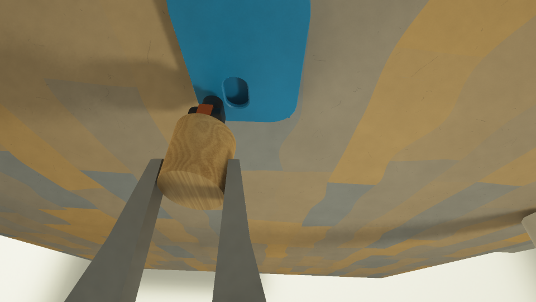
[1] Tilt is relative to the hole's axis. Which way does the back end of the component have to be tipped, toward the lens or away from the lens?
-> Away from the lens

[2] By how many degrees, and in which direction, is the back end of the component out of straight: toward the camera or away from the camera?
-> 4°, toward the camera

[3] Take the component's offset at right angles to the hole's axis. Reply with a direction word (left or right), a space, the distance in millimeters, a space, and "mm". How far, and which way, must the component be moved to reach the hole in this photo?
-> right 12 mm

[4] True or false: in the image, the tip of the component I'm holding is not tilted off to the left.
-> True

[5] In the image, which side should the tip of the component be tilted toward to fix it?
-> Left

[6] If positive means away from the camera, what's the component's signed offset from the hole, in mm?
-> +12 mm

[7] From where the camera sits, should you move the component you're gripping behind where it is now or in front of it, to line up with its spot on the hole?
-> In front

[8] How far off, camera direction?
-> 12 mm too far from the camera.
